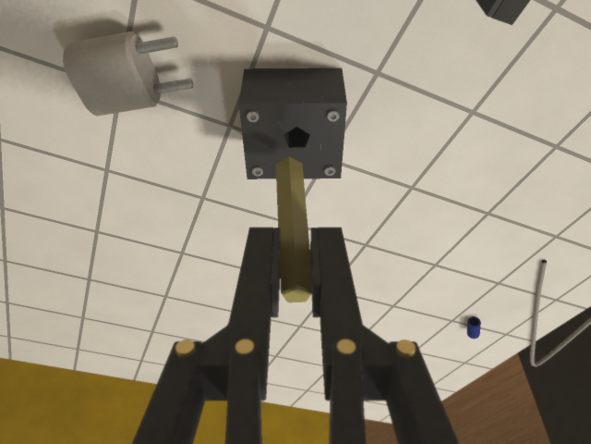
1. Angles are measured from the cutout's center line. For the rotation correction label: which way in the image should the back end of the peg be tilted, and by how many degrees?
Left, 3°
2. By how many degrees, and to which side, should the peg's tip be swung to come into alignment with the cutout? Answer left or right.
3 degrees, right
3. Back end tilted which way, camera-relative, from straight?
Away from the camera.
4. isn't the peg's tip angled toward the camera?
yes
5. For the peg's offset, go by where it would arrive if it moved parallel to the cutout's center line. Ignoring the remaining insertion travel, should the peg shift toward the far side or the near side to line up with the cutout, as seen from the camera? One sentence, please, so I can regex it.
It should shift toward the near side.
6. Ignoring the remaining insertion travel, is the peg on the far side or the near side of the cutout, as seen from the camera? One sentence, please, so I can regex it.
It is on the far side.
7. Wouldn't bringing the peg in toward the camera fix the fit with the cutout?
Yes
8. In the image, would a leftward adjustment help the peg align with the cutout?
No
